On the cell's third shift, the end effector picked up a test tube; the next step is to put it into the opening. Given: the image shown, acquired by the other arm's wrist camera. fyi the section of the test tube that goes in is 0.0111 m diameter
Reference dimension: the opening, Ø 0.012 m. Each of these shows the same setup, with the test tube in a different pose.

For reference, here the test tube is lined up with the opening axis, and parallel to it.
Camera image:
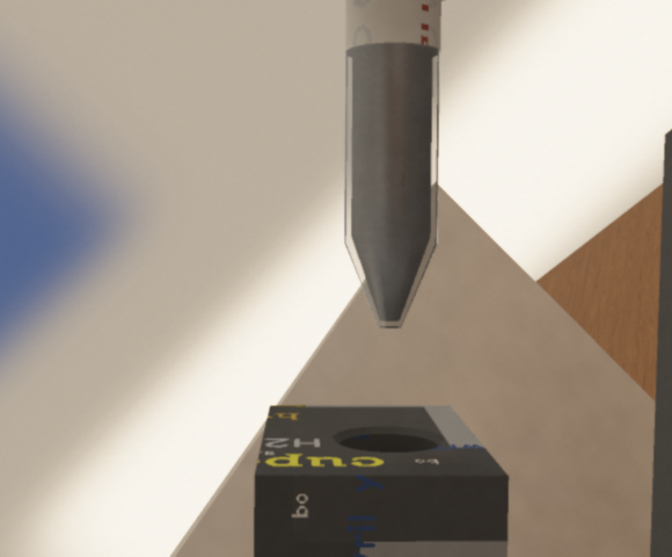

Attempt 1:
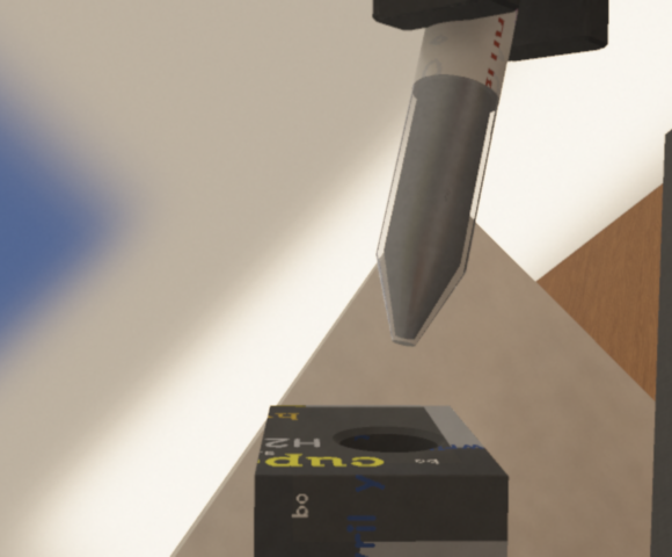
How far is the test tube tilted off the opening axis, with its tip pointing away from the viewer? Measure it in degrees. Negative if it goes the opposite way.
-18

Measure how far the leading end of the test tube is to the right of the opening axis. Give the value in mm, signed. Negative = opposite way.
1.7

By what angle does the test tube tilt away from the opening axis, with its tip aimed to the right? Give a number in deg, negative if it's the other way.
-11

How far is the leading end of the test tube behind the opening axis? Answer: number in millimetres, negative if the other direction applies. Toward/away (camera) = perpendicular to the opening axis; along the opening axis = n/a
-1.2

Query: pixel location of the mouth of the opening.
(388, 438)
